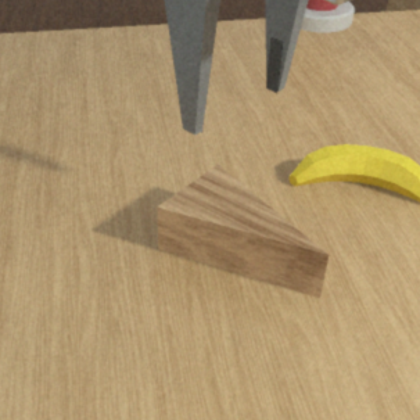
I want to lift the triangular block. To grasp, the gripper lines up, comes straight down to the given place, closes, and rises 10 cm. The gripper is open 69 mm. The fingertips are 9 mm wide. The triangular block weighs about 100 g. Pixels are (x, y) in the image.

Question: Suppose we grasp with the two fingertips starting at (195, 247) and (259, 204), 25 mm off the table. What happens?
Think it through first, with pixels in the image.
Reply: Way in: clear.
The fingers overlap it by 16 mm from their tips.
Width at the pads: 49 mm
Once gripped, the pads press on it about 15° from head-on.
Weight: about 100 g
Center of mass: (229, 227), 2 mm horizontally from the middle of where it's gripped
The pads can hold that.
Answer: It's held firmly, and lifts cleanly.
